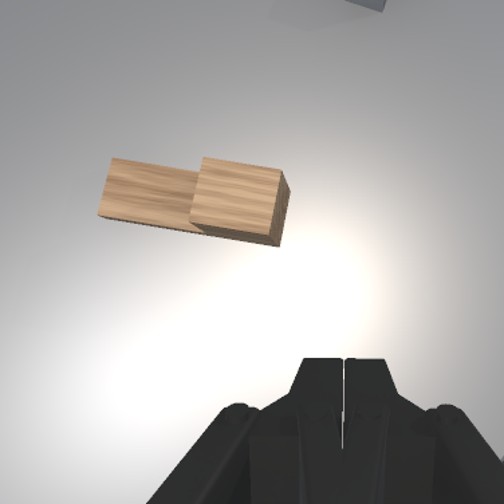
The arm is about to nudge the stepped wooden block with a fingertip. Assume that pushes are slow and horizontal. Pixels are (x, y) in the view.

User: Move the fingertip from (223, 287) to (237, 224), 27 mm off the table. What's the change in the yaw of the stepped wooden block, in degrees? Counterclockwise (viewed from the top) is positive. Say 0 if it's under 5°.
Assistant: 12
